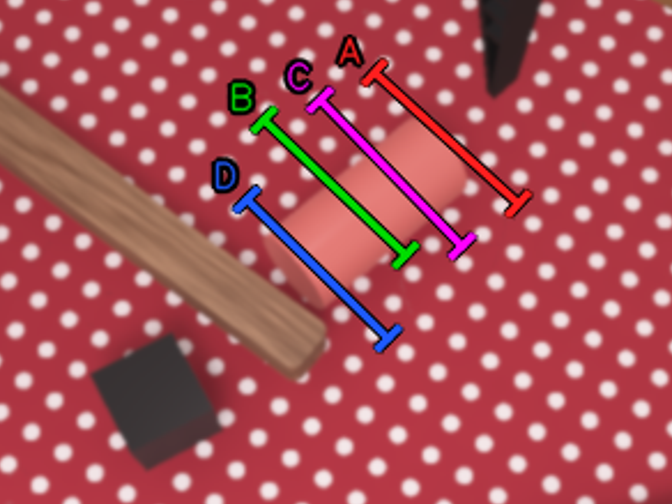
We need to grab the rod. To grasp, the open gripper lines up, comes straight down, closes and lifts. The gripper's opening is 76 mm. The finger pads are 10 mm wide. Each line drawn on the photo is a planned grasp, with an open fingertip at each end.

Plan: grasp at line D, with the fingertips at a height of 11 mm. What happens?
It's held firmly, and lifts cleanly.
